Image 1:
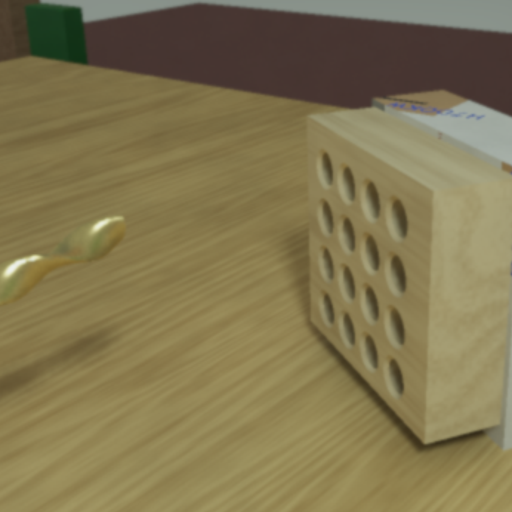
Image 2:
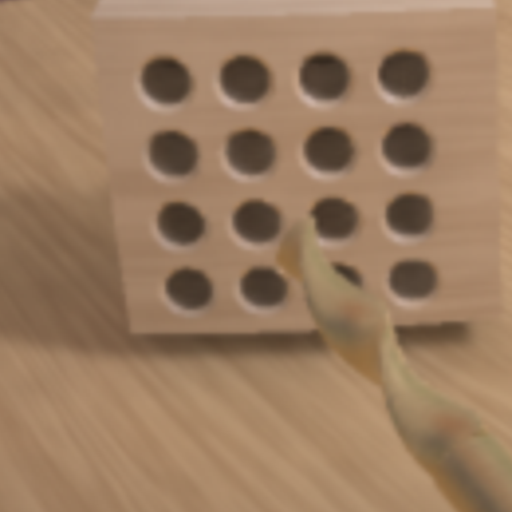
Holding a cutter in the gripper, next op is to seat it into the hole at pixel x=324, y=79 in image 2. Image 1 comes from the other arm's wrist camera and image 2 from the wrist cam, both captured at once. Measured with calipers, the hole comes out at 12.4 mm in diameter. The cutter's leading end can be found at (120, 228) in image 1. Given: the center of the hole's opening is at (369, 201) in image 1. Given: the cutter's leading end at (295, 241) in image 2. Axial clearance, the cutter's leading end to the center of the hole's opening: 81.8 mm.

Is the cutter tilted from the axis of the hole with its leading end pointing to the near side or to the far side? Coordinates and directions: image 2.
Near side
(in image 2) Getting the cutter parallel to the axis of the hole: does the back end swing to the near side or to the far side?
Near side
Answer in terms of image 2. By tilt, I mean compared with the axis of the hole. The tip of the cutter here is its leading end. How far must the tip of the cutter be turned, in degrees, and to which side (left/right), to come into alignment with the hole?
22 degrees, right
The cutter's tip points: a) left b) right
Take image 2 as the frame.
a
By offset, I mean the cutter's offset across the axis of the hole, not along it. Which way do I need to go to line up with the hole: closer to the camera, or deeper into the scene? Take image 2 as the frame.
Deeper into the scene.
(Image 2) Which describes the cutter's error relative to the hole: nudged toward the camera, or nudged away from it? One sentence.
It's nudged toward the camera.
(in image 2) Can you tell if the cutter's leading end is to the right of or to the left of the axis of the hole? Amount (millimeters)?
7 mm left
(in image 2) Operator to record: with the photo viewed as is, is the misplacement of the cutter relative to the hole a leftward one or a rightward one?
Leftward
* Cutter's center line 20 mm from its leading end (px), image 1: (64, 255)
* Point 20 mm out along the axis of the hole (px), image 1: (314, 209)
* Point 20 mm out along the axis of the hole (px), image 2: (326, 112)
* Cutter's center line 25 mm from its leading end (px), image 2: (357, 325)
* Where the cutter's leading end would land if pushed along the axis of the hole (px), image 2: (293, 75)
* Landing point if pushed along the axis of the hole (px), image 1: (360, 190)
